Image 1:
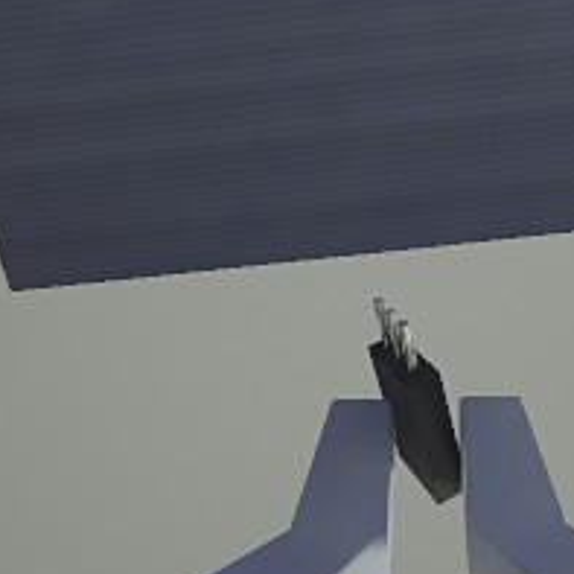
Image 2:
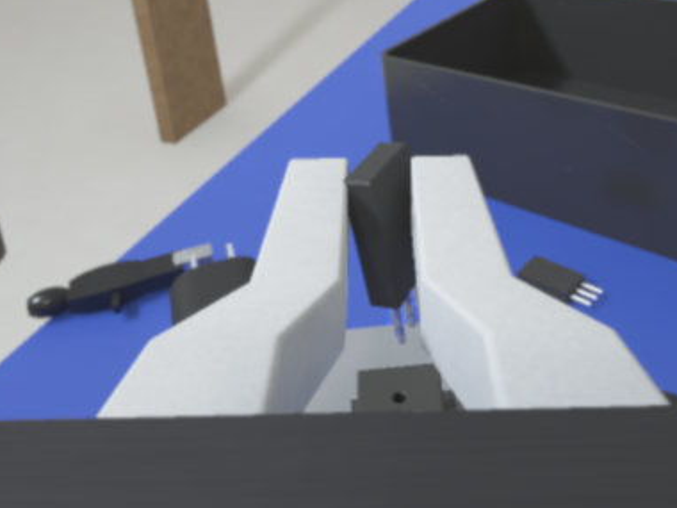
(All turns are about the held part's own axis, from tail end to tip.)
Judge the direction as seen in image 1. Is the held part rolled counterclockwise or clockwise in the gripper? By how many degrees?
Counterclockwise, 27 degrees
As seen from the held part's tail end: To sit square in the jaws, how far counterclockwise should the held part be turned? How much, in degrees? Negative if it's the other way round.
27
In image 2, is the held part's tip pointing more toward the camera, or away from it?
Away
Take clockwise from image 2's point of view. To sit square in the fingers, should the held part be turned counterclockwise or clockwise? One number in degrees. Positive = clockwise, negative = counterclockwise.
-27
